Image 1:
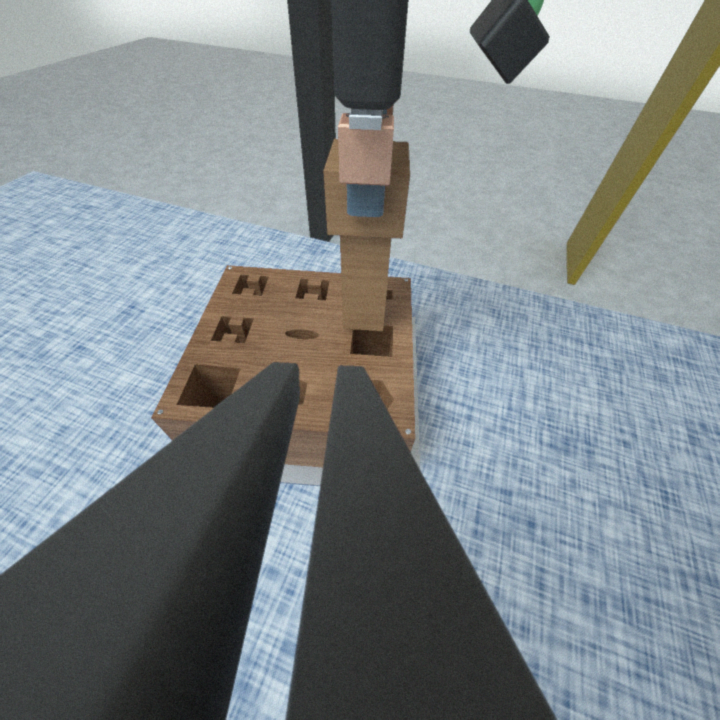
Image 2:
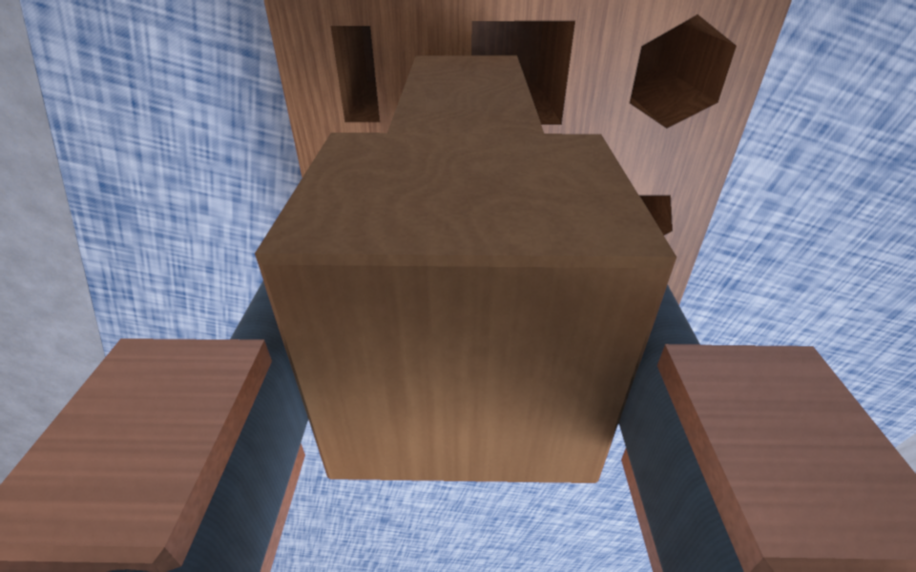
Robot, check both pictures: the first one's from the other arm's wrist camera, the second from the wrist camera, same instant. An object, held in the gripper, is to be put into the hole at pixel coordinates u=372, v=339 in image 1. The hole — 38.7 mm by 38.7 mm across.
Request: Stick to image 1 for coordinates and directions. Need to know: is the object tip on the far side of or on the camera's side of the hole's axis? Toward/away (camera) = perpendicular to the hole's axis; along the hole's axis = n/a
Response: far side
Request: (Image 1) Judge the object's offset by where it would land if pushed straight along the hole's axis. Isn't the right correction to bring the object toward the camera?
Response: Yes
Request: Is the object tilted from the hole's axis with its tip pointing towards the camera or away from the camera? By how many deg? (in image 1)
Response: 2° towards
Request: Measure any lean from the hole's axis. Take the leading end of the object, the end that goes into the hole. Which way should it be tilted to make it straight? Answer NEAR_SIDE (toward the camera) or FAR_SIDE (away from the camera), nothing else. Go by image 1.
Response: FAR_SIDE
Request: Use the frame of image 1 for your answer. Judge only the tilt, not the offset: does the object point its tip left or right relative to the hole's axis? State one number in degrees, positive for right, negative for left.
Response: 1
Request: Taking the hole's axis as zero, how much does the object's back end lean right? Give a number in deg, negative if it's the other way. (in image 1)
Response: -1
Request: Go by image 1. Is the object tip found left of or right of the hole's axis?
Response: left
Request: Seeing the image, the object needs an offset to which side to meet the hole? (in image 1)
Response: The right
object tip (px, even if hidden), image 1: [364, 316]
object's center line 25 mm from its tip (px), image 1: [364, 296]
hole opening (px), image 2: [519, 76]
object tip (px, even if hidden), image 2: [465, 106]
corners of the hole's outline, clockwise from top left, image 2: [471, 20], [575, 20], [561, 124], [470, 125]
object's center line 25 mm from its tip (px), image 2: [465, 128]
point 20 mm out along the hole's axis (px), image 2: [526, 89]
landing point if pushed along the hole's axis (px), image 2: [465, 100]
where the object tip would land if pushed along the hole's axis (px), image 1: [363, 322]
